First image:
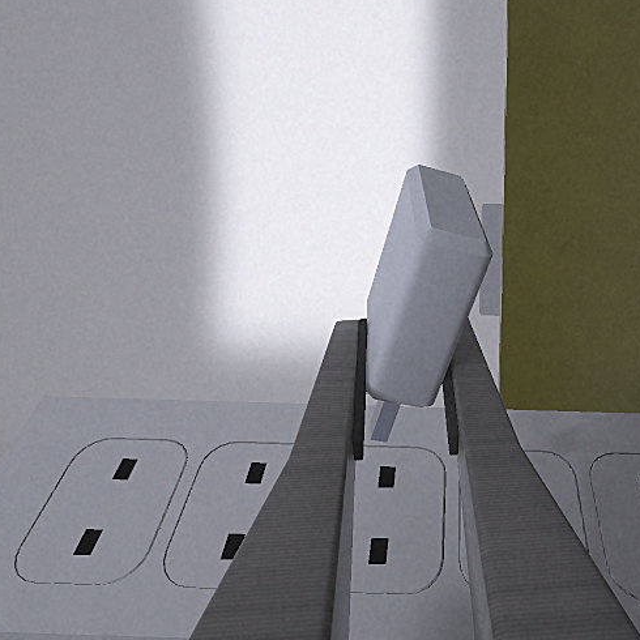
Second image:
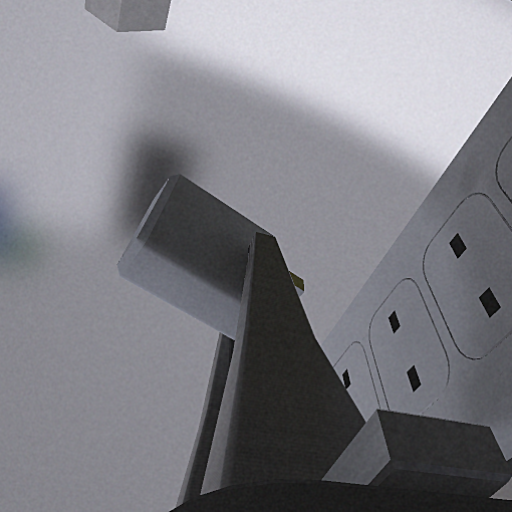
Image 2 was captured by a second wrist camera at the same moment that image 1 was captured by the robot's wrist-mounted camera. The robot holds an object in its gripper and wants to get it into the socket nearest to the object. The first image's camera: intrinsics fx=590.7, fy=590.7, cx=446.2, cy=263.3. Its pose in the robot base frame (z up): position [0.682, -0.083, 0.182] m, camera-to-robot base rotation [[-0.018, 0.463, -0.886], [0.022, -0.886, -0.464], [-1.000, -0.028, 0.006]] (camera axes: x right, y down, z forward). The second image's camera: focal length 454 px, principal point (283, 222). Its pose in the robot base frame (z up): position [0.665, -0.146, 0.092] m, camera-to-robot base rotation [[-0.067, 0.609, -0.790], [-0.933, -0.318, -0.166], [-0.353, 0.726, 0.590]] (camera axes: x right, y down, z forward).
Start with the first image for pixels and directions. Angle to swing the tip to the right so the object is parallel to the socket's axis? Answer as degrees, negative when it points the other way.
18.7

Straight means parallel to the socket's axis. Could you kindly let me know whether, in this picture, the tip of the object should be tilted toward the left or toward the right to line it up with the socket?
The tip should be tilted toward the right.

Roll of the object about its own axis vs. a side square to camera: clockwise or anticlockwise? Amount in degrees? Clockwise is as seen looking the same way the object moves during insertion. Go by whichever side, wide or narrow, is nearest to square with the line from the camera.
13.0 degrees anticlockwise

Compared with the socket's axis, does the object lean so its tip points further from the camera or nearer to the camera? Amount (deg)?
8.9 degrees nearer

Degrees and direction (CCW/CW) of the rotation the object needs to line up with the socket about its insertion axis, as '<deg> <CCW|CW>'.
5.8 CW

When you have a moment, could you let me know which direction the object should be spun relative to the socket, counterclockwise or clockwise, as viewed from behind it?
Clockwise

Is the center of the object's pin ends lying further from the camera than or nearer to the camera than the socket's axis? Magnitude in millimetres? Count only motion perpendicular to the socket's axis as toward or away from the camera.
9.9 mm further

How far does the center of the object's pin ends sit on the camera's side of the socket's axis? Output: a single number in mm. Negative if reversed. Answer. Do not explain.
-9.9
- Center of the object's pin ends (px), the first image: (377, 402)
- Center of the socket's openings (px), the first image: (383, 512)
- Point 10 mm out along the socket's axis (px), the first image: (381, 492)
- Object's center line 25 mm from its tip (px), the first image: (404, 323)
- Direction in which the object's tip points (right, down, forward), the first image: [-0.31, 0.85, 0.42]
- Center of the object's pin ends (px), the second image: (302, 311)
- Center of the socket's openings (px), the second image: (403, 348)
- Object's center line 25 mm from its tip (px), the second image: (240, 273)
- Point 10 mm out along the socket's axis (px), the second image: (377, 345)
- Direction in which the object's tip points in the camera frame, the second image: [0.79, 0.53, 0.30]
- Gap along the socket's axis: 35.6 mm
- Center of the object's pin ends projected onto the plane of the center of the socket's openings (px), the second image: (394, 325)
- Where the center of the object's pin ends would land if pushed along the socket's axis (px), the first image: (384, 480)

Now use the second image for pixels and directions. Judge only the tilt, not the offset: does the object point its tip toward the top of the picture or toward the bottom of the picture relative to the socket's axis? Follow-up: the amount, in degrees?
19.9 degrees down
